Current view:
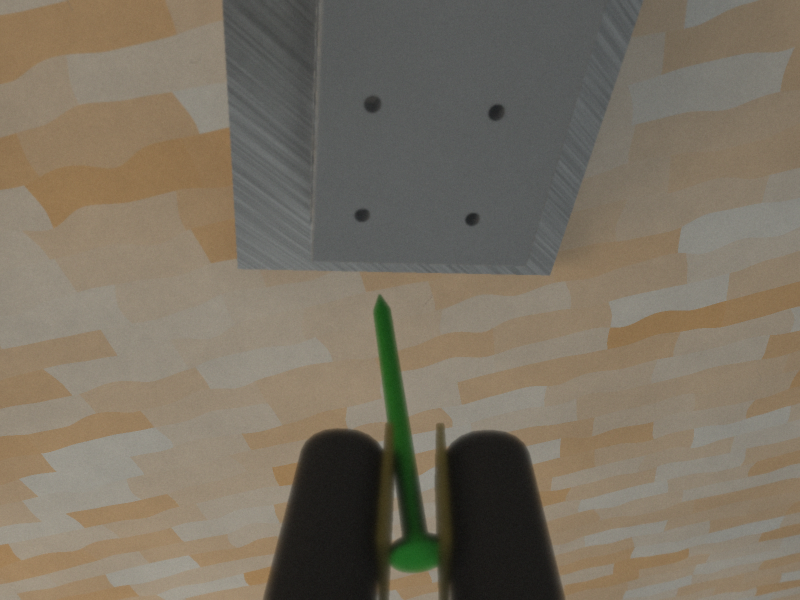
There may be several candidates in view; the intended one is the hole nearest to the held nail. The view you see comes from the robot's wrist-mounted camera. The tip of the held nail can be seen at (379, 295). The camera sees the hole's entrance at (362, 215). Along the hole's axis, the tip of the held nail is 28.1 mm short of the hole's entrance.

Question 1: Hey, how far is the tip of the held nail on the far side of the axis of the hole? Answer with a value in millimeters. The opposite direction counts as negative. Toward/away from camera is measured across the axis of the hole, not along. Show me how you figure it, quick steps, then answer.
Leading end at (379, 295), hole at (362, 215)
Gap along the axis ≈ 28.1 mm
Pushed straight in, it lands at (365, 208)
Its miss has a component of 6.8 px toward the camera
Scale that way ≈ 4.23 px/mm
Offset = 6.8 / 4.23 = 1.6 mm
Final answer: -1.6

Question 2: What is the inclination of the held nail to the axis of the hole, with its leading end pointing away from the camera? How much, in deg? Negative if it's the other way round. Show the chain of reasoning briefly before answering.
If it were straight, the held nail would be seen about 40° from end-on
It's seen about 38° from end-on
Its tail end leans 40 - 38 = 2° toward the camera, so its leading end points away from the camera
Final answer: 2

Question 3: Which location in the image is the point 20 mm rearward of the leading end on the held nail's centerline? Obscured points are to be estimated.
(392, 380)

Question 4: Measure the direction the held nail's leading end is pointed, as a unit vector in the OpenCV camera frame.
[-0.12, -0.61, 0.78]

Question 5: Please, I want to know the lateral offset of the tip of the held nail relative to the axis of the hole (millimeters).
1.9
